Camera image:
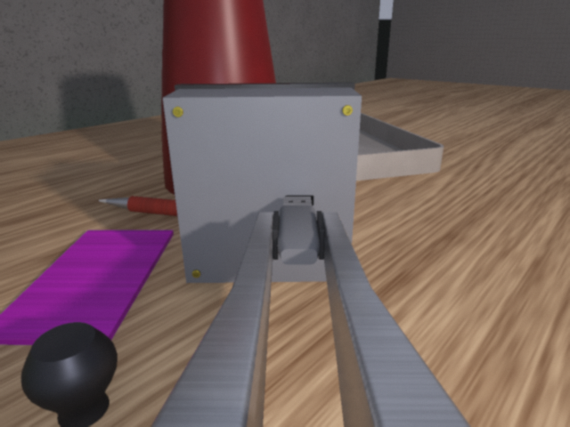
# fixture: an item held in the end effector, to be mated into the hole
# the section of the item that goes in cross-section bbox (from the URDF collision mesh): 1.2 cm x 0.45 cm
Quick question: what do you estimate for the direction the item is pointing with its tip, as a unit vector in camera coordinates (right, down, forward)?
[0.01, -0.42, 0.91]
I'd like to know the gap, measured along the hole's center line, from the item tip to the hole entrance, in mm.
3
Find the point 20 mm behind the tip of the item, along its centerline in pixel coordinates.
(297, 221)
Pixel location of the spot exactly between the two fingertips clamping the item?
(297, 224)
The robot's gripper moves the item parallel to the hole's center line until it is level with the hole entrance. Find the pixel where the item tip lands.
(296, 199)
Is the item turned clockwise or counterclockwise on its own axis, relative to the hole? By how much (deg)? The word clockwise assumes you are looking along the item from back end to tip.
0°
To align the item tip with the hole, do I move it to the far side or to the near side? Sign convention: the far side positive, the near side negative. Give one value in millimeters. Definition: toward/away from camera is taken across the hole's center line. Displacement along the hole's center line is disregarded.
1
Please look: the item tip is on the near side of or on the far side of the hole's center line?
near side
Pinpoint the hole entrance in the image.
(299, 200)
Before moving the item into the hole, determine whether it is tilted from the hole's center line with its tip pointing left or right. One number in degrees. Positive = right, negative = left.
1
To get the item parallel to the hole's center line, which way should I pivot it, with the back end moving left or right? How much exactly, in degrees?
1° right
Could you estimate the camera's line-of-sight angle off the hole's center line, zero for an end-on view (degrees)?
22
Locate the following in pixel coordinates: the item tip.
(296, 201)
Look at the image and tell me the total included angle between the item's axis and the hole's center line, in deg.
1
